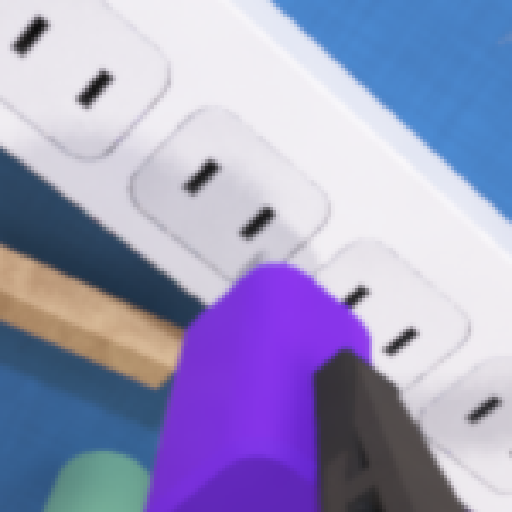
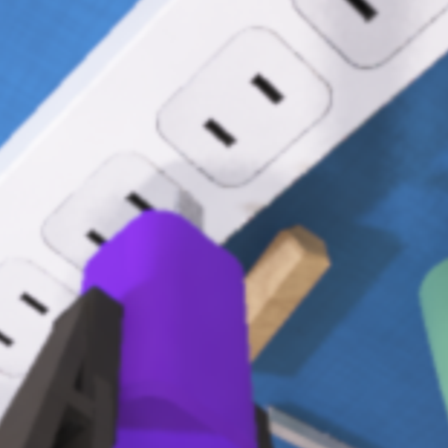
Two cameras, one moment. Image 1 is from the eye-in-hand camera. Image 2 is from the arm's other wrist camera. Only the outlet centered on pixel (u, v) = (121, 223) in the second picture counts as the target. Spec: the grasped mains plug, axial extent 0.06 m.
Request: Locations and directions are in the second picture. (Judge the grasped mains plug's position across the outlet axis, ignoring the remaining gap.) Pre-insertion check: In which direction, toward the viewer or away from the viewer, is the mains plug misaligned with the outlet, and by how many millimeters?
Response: Toward the viewer, 9.5 mm

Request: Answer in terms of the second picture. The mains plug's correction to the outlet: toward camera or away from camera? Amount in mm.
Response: Away from camera, 9.5 mm.

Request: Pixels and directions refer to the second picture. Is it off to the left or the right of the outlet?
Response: right

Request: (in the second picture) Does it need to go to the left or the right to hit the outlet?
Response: left

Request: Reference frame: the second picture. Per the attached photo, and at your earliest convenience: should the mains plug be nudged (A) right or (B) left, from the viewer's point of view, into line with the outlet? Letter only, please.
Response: B

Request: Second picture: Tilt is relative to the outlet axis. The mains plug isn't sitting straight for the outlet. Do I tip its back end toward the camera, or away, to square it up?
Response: Toward

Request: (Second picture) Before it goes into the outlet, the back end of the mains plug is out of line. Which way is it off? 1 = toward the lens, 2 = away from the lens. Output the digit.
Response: 2
